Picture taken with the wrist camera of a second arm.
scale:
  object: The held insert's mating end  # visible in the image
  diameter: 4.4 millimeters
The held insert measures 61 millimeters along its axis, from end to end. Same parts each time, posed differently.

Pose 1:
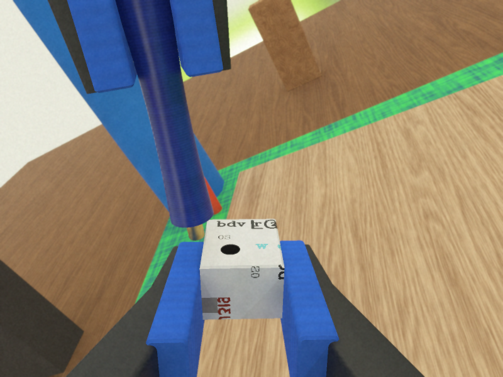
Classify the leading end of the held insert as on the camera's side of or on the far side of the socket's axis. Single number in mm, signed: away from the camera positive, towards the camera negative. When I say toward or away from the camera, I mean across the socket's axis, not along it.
6.9

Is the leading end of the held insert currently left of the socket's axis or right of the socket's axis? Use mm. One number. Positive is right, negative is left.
-8.8

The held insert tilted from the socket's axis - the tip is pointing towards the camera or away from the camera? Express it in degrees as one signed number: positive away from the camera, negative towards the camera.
1
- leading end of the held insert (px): [196, 236]

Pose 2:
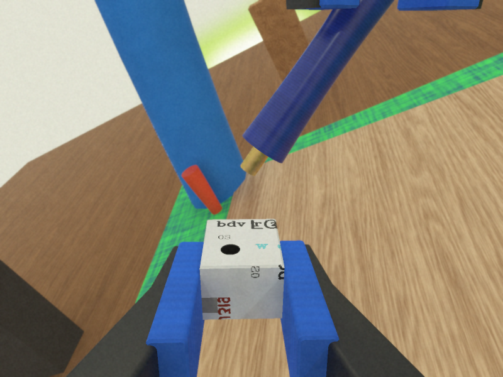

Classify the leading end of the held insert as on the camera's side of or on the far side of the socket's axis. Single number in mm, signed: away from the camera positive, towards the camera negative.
0.8

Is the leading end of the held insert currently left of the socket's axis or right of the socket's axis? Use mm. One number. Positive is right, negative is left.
4.6

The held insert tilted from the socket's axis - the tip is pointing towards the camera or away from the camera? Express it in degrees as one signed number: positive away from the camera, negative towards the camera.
-6
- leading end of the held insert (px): [247, 170]

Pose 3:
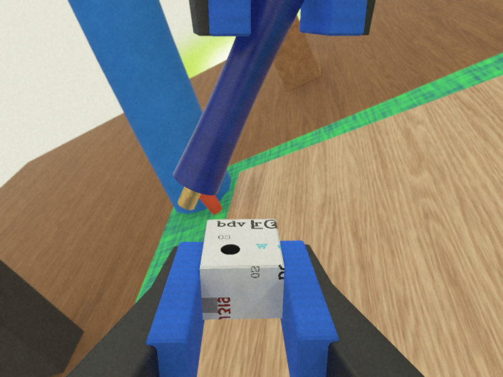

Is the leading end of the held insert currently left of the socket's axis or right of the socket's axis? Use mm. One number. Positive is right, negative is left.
-10.7

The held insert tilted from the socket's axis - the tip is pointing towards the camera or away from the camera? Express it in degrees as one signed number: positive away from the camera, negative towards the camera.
-2
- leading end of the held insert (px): [185, 205]

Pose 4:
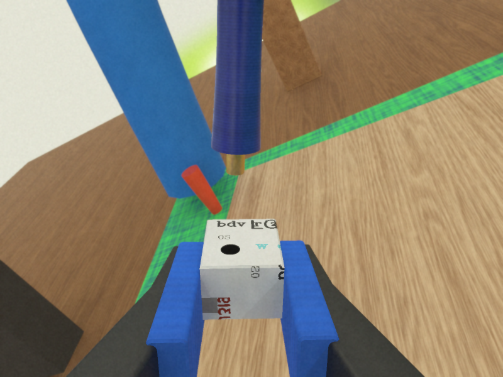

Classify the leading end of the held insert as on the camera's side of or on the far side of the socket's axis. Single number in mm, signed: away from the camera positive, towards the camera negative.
0.4

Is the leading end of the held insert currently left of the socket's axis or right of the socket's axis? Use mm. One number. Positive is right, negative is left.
1.6

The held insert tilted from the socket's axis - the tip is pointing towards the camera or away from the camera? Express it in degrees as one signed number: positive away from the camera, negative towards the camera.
0
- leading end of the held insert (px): [235, 172]

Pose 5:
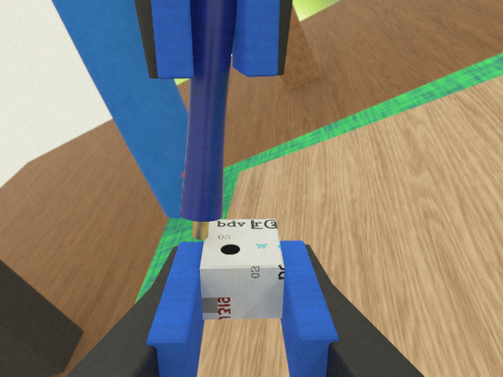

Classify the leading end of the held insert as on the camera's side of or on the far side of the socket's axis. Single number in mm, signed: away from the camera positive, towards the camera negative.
6.3

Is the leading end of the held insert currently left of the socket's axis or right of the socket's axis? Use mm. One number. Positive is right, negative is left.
-8.0

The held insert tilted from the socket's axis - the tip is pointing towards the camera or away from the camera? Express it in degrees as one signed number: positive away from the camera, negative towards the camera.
-9
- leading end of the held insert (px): [200, 236]

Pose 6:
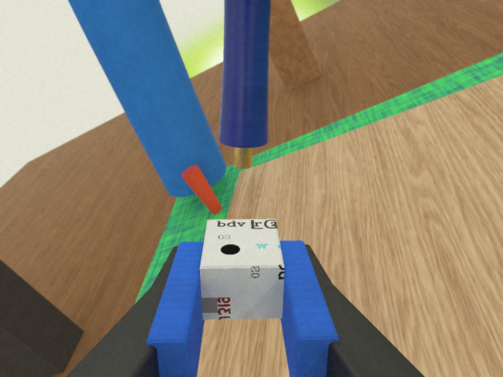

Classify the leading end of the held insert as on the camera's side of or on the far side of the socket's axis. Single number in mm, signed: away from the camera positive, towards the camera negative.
0.7

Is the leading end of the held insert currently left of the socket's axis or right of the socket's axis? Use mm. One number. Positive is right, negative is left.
3.5

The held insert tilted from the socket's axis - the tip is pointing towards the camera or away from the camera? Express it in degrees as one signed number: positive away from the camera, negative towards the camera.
1
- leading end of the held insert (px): [243, 165]
